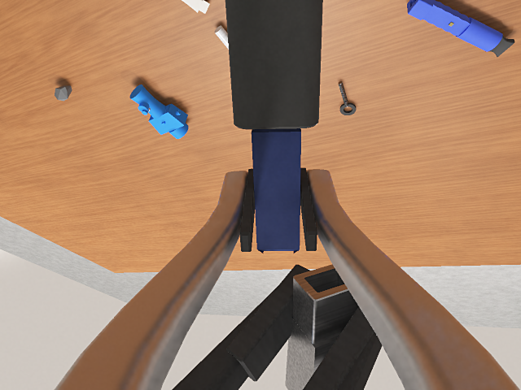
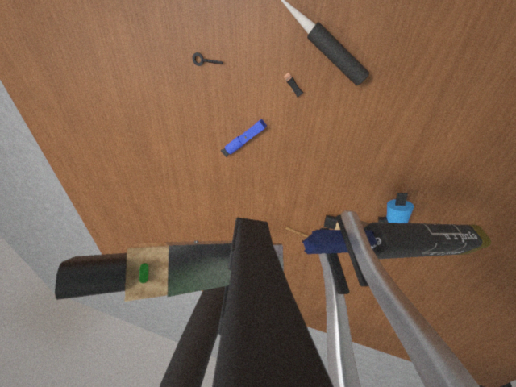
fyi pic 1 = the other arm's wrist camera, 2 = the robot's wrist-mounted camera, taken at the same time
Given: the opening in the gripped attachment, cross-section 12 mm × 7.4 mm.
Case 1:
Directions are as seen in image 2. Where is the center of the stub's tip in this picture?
(308, 242)

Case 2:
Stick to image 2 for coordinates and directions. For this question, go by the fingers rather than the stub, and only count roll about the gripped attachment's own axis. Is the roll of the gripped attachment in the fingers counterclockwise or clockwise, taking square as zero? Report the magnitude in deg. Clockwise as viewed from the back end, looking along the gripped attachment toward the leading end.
22.5° counterclockwise

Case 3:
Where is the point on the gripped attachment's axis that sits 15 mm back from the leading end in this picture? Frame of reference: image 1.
(326, 321)

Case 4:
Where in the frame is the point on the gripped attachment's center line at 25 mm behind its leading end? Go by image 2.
(220, 261)

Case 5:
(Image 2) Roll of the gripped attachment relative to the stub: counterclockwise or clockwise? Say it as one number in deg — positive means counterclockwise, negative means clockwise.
-27.2

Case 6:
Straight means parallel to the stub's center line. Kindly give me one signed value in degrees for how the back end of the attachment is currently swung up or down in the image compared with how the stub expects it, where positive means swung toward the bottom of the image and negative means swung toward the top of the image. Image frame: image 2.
+2.6°

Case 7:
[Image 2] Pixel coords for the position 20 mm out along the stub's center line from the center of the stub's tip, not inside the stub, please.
(266, 242)

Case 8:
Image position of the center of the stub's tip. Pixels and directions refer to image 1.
(278, 247)

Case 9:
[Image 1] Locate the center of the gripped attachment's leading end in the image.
(329, 279)

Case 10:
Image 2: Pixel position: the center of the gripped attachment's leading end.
(273, 256)

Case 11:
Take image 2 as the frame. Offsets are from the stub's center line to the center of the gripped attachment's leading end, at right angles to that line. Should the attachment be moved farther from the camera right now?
No

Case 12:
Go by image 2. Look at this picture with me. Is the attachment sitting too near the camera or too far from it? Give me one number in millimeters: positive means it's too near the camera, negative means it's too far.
-12.9 mm

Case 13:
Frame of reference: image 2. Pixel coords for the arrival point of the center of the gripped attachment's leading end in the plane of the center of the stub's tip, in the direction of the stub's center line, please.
(293, 255)

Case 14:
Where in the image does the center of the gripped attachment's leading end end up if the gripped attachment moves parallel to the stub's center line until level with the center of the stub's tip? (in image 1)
(330, 248)

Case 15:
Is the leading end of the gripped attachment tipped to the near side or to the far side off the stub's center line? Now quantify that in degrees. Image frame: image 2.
1.2° to the far side

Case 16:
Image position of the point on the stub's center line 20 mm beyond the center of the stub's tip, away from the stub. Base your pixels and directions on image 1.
(279, 304)
